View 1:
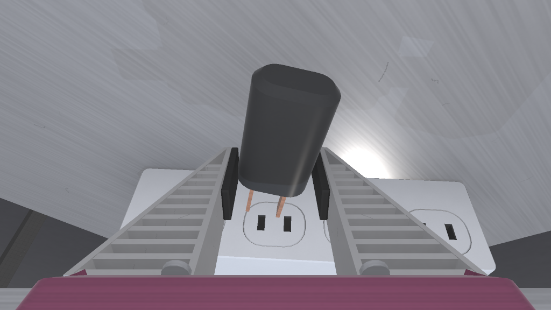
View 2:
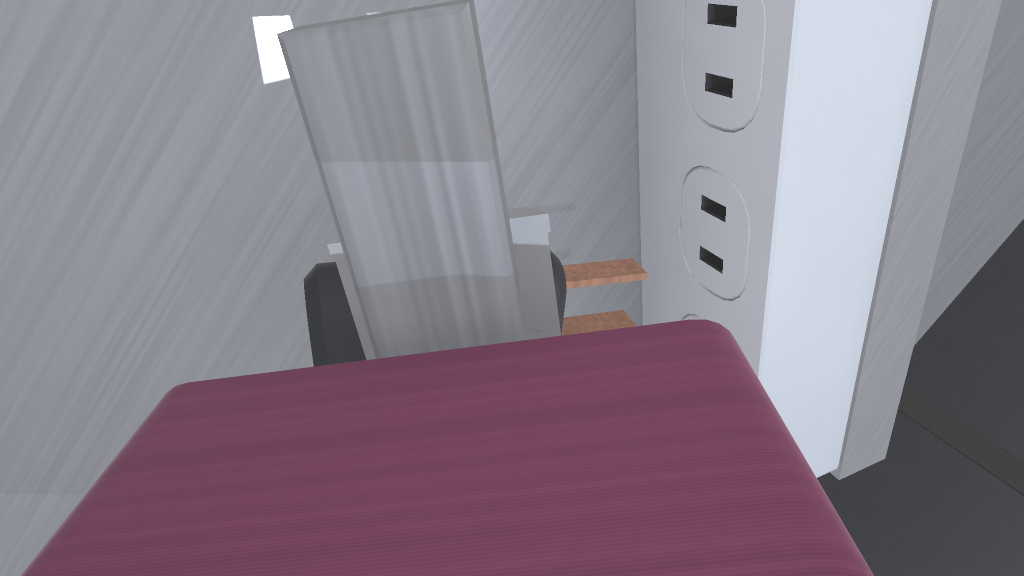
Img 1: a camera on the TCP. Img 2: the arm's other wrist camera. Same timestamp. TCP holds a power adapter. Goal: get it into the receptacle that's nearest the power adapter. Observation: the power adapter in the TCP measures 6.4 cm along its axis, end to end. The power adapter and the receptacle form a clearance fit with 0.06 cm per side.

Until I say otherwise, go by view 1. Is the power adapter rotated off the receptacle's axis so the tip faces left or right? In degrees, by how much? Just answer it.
Left, 10 deg
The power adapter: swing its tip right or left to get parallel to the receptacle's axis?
Right
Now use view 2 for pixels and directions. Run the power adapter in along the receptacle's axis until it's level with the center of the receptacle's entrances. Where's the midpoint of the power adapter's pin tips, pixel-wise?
(730, 263)
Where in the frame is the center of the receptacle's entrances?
(712, 234)
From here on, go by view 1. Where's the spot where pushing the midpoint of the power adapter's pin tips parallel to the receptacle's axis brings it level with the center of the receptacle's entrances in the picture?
(264, 235)
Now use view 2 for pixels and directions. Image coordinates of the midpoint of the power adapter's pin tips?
(635, 295)
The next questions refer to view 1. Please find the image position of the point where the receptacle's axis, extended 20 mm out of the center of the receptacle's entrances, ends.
(274, 200)
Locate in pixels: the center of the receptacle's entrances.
(274, 223)
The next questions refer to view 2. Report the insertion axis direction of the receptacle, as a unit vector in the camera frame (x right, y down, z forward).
[0.92, -0.29, 0.26]
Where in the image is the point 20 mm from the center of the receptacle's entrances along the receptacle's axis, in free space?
(633, 259)
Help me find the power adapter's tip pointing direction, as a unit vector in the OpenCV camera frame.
[0.95, -0.11, 0.29]
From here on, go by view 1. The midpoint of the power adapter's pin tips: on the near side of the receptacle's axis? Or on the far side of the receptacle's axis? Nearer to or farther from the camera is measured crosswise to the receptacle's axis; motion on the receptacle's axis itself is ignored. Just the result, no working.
Near side
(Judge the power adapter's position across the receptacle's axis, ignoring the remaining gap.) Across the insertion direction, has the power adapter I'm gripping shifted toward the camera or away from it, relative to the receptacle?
It has shifted toward the camera.
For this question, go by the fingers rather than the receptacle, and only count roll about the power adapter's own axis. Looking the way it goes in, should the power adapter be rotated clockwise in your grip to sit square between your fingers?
No
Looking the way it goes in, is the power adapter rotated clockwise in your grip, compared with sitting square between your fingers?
Yes
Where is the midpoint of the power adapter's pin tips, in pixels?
(263, 208)
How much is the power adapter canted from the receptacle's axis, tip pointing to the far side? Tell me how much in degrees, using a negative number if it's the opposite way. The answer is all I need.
-3
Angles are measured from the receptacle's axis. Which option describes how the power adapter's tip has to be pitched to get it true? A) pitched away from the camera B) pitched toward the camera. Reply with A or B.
A
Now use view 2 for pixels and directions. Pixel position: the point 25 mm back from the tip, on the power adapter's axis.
(521, 309)
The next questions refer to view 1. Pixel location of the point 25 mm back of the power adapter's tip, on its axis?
(273, 169)
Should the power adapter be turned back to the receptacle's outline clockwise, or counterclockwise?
counterclockwise
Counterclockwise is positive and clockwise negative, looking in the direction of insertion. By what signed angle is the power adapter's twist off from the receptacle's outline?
-4°
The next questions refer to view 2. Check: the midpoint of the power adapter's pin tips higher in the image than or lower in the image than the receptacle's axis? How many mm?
Lower, 7.3 mm
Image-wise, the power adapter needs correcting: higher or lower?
Higher
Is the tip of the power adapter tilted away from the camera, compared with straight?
Yes
